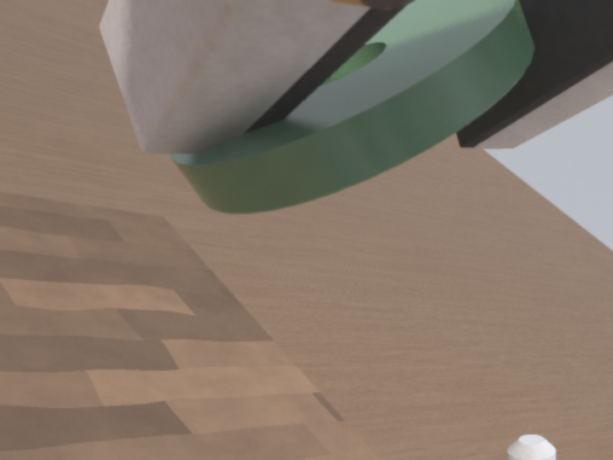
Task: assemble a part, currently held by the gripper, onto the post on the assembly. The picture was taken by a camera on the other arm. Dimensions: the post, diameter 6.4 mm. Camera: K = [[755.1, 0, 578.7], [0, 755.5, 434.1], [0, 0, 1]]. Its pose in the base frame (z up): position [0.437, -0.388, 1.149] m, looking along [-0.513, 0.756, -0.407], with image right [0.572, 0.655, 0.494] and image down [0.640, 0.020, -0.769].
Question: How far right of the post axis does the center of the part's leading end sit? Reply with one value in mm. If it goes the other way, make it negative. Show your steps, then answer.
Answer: Leading end at (367, 114), post at (531, 439)
Gap along the axis ≈ 38.9 mm
Pushed straight on, it lands at (390, 437)
Its miss has a component of 140.5 px left
Scale that way ≈ 7.71 px/mm
Offset = 140.5 / 7.71 = 18.2 mm
Answer: -18.2

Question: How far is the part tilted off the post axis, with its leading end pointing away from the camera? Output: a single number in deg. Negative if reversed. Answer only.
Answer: +18

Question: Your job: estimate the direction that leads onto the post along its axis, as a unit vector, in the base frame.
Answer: [0.37, 0.29, -0.88]

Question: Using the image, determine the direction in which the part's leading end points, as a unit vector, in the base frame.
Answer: [0.28, 0.72, -0.64]

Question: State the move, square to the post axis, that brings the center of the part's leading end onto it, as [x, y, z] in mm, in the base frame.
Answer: [10.4, 12.5, 8.6]
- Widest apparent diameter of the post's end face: 25 px
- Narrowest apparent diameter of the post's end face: 10 px
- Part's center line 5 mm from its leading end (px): (343, 69)
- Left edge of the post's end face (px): (518, 440)
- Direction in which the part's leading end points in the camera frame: [0.32, 0.68, 0.66]
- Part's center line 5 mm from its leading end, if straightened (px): (363, 64)
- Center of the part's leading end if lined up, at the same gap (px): (533, 119)
